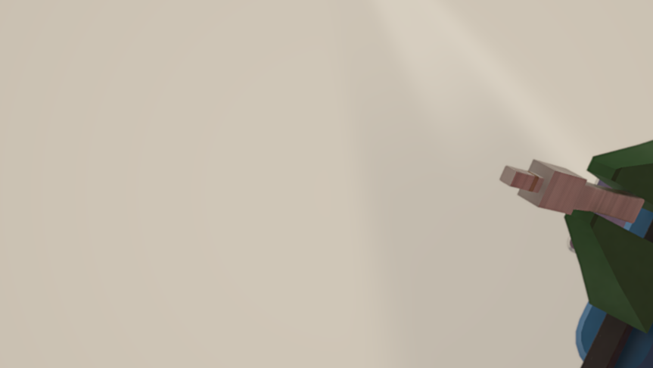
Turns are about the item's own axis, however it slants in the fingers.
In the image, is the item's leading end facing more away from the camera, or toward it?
Toward
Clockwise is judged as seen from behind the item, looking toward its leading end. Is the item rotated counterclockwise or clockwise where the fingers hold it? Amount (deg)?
Counterclockwise, 5.6 degrees
